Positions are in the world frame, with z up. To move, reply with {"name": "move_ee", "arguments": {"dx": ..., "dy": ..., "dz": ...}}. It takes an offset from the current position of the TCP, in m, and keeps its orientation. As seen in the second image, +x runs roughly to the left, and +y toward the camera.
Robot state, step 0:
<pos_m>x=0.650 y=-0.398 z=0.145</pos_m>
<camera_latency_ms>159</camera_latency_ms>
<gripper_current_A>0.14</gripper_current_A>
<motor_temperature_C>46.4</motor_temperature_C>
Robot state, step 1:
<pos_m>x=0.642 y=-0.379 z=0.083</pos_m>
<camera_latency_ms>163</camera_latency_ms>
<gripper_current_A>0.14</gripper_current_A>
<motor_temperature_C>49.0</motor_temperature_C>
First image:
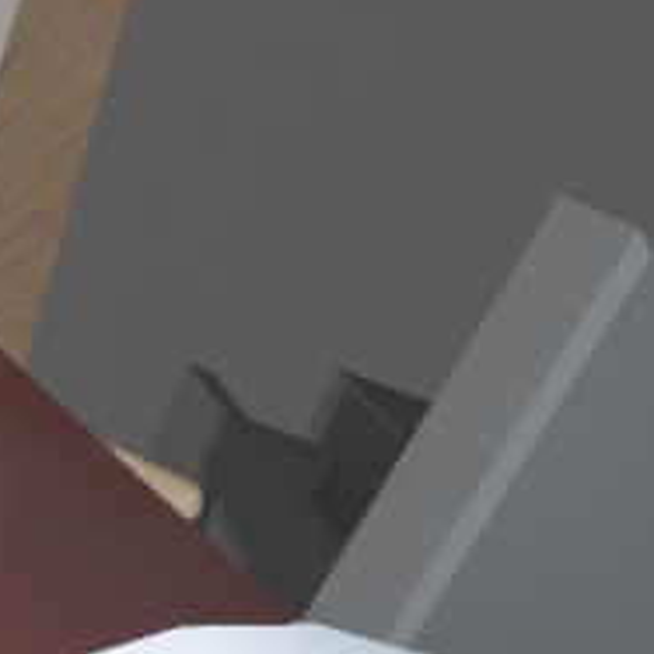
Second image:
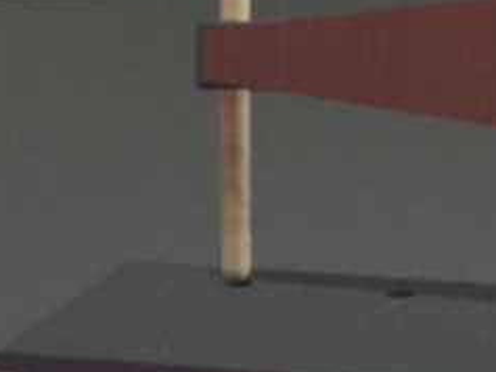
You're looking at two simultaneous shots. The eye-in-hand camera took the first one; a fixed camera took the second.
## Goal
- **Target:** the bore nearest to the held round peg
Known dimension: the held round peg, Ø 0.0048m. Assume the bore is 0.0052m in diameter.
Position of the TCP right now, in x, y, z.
x=0.642 y=-0.379 z=0.083
